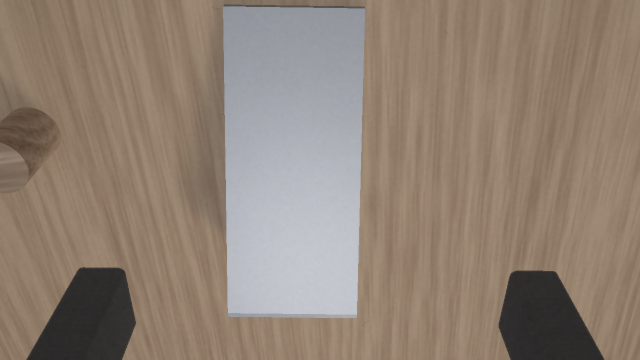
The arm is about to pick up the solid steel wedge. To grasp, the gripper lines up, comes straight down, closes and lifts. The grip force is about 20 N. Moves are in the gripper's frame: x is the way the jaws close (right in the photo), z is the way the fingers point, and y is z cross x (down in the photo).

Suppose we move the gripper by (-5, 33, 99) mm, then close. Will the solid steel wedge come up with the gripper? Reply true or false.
true
